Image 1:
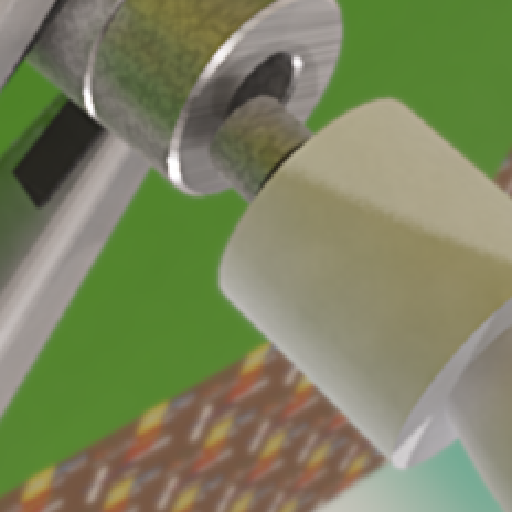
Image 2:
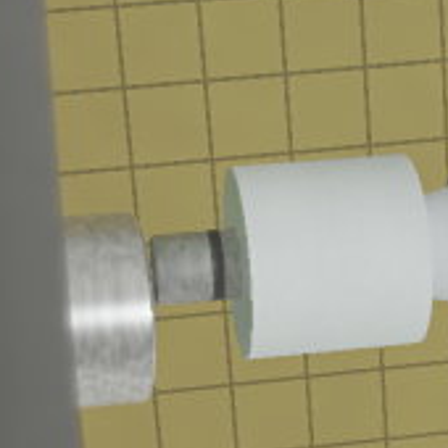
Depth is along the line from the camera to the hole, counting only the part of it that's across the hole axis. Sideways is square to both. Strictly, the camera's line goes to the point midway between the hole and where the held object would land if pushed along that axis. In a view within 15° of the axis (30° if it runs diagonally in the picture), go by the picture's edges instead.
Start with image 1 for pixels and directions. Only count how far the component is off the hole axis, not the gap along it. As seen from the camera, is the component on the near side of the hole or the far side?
near

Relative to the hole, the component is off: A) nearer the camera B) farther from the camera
A

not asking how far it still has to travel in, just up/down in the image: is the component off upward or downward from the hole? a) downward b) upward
a

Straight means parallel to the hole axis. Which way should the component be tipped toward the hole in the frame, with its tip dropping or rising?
dropping

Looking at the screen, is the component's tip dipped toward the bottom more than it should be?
No

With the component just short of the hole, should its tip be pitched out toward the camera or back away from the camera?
Back away from the camera
